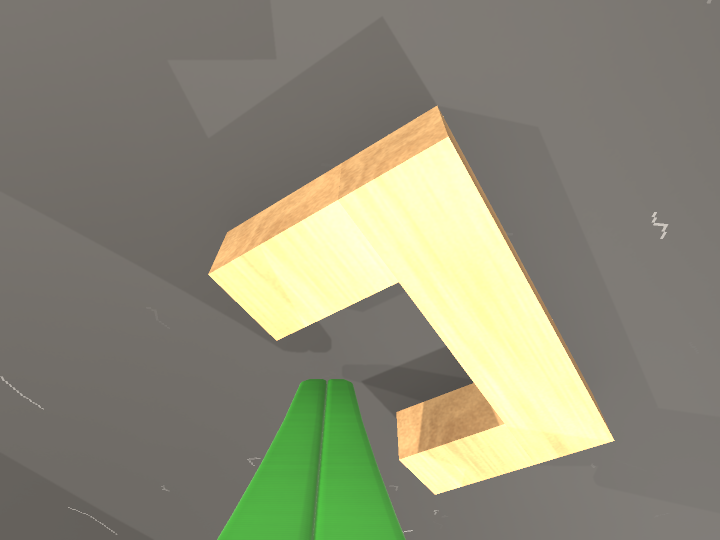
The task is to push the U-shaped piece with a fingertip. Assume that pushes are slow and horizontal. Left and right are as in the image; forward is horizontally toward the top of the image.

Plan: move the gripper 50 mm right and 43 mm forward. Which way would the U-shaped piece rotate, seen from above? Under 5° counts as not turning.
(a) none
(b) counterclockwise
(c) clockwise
c

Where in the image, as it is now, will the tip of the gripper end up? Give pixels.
(581, 241)

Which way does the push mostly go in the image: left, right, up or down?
right

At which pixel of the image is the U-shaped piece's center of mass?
(455, 336)

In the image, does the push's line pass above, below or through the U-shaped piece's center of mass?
Above it
